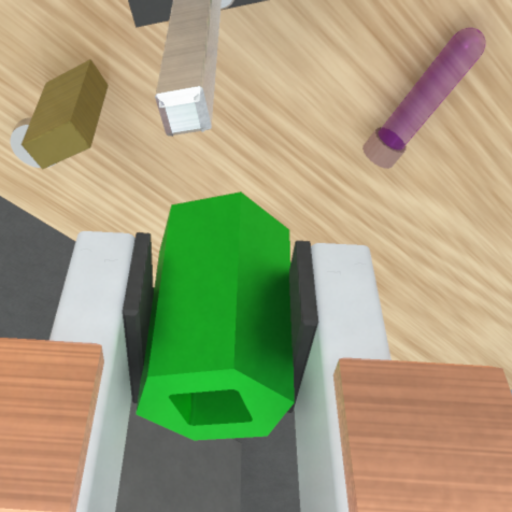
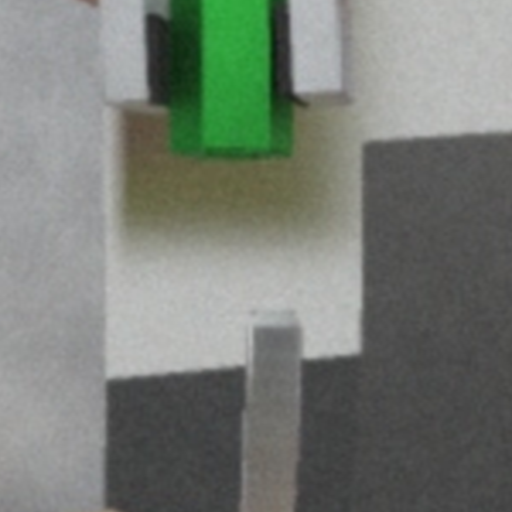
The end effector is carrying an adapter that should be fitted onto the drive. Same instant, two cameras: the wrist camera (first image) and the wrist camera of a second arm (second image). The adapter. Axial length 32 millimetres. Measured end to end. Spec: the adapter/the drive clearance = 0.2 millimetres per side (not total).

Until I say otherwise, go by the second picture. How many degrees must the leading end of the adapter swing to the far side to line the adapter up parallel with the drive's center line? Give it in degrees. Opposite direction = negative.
3
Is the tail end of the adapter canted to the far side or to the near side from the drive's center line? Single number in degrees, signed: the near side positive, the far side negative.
-3
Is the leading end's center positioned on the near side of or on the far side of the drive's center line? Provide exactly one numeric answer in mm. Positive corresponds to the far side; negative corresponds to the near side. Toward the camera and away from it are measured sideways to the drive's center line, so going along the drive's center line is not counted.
6.5
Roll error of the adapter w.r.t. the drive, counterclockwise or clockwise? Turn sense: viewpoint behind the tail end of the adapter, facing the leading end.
counterclockwise
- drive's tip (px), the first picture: (183, 117)
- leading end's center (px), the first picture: (222, 239)
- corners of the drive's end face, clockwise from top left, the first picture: (158, 103), (198, 96), (206, 131), (168, 137)
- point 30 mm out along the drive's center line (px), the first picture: (169, 223)
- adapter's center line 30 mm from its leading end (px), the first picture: (212, 394)
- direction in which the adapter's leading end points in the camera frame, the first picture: [0.08, -0.82, 0.57]
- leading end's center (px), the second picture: (231, 155)
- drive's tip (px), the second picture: (274, 312)
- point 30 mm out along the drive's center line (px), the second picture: (273, 141)
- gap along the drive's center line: 28.0 mm
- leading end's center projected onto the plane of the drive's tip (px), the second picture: (231, 308)
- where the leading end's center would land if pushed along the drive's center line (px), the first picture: (227, 141)
